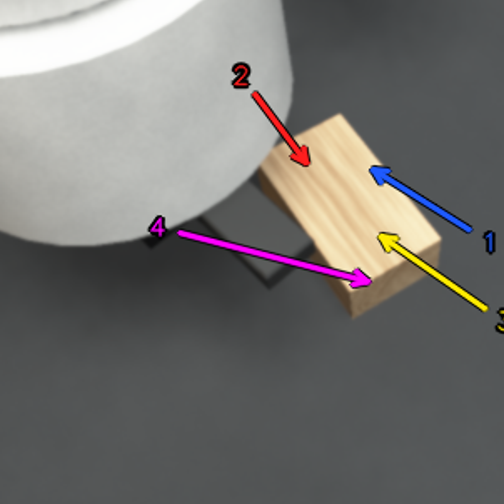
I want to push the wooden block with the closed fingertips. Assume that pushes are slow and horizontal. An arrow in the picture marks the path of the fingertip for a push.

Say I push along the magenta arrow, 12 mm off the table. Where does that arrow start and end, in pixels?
From [180, 233] to [367, 281]

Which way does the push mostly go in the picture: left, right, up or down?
right

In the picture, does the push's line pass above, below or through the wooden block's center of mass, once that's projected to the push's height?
Below it

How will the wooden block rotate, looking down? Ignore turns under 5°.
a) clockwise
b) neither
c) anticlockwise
c
